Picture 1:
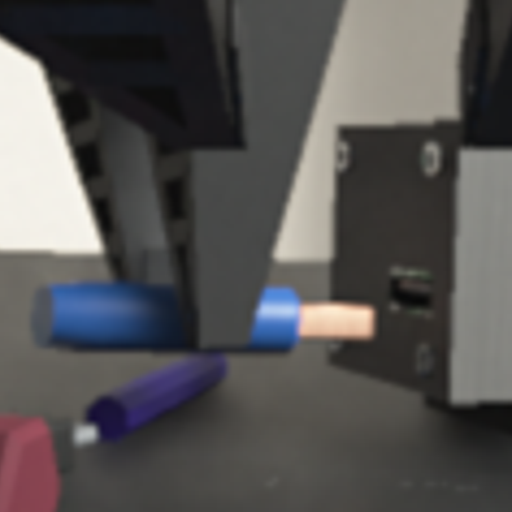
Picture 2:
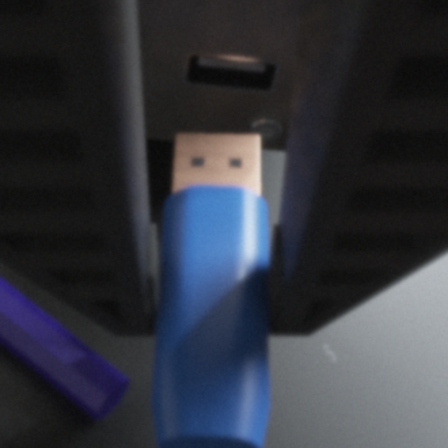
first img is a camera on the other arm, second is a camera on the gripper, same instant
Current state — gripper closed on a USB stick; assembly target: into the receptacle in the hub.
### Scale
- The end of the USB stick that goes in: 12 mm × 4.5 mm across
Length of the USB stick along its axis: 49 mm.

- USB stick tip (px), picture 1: x=353, y=323
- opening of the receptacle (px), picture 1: x=411, y=291
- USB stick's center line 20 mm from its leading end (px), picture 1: x=232, y=320
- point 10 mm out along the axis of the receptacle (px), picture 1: x=354, y=292
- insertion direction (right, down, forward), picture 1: [0.89, 0.03, 0.45]
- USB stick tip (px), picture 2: x=217, y=144
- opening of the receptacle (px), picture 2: x=231, y=73
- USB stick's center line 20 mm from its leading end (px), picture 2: x=214, y=254
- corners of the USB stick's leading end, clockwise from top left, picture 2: x=175, y=132, x=259, y=134, x=257, y=156, x=176, y=154
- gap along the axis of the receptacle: 9 mm
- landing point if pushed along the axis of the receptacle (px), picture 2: x=217, y=97
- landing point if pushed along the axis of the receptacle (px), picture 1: x=406, y=322

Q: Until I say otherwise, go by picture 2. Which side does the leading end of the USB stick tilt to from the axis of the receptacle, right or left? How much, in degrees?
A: 1 degree right

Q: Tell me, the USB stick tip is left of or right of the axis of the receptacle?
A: left

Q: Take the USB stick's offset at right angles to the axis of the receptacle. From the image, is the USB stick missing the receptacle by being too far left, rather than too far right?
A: Yes

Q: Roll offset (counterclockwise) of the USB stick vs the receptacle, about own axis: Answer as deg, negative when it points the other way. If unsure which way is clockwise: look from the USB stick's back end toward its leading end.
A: +7

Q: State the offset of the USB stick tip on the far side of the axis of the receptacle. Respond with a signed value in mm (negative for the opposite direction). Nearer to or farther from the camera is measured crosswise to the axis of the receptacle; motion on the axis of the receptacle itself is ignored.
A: +5

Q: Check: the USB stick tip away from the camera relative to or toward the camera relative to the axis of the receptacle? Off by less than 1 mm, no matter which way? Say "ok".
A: away

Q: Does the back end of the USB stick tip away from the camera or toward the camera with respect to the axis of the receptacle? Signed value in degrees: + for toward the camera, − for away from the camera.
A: +2

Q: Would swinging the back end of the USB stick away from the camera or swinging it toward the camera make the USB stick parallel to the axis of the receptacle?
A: away
